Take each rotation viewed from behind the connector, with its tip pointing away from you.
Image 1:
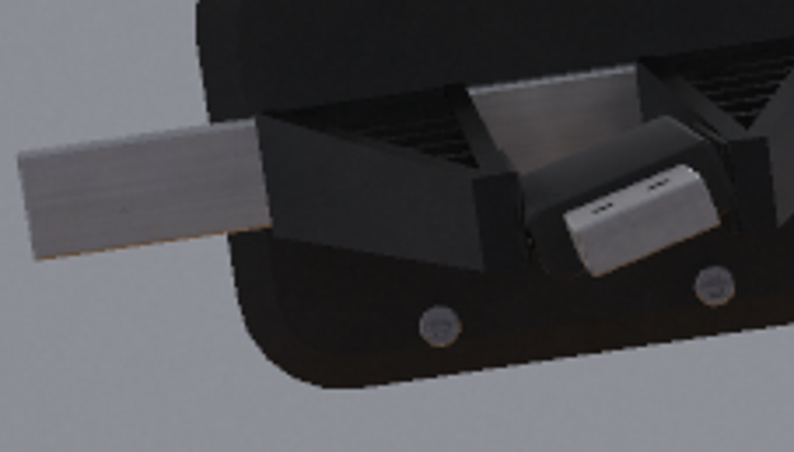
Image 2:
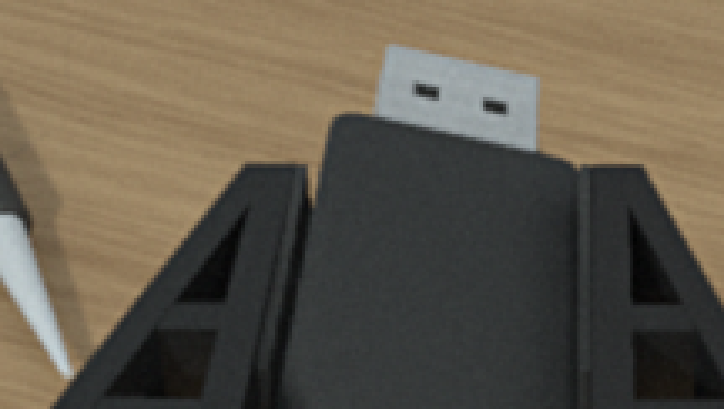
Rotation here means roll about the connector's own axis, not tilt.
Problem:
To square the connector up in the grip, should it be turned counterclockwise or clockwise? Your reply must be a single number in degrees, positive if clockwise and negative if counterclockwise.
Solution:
-15

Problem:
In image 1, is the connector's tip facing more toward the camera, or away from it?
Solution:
toward
